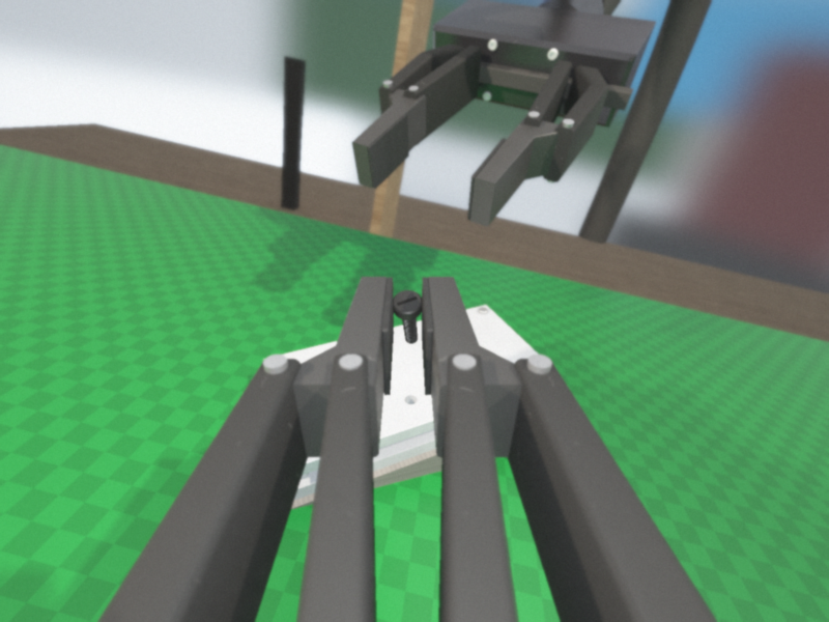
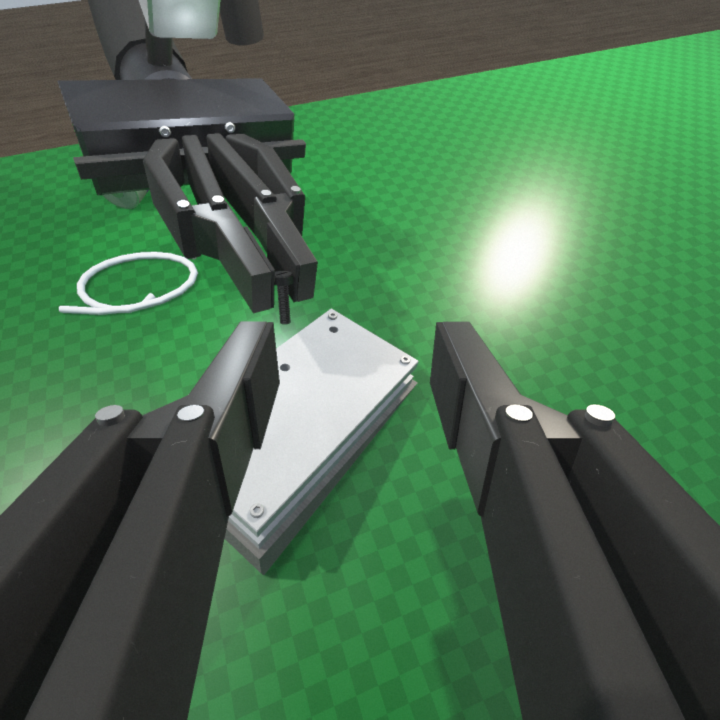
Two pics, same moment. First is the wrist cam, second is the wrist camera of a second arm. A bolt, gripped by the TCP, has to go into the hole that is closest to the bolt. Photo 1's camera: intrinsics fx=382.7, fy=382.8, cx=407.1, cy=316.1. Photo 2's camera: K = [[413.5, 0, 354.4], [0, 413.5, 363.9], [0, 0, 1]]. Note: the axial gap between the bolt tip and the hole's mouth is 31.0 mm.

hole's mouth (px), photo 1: (410, 399)
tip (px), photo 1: (411, 338)
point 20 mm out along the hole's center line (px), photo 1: (411, 362)
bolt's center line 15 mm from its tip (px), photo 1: (408, 314)
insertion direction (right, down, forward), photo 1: [0.00, 0.82, 0.58]
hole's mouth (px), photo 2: (285, 367)
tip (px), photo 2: (285, 322)
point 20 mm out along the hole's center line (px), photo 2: (284, 339)
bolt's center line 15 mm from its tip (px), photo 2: (282, 290)
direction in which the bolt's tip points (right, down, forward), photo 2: [-0.01, 0.88, 0.47]
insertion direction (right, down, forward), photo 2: [-0.12, 0.67, 0.73]
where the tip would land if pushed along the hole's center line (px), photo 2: (285, 368)
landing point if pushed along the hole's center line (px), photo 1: (410, 398)
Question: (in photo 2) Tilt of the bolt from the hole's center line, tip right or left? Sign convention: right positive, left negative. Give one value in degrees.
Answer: 4
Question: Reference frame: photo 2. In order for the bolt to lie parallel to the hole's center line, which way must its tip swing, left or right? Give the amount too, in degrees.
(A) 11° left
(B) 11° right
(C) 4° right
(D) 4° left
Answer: D
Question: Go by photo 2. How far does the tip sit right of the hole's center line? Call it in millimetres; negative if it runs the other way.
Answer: 0.3
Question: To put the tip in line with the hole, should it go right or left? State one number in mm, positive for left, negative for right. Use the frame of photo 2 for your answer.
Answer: 0.3
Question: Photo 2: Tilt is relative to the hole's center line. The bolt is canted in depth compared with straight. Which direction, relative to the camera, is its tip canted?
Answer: Toward the camera
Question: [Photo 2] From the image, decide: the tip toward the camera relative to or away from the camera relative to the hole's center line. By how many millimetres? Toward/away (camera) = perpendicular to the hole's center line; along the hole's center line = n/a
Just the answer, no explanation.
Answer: 0.6 mm toward
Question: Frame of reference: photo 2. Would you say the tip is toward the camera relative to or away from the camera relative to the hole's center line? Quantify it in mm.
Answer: 0.6 mm toward
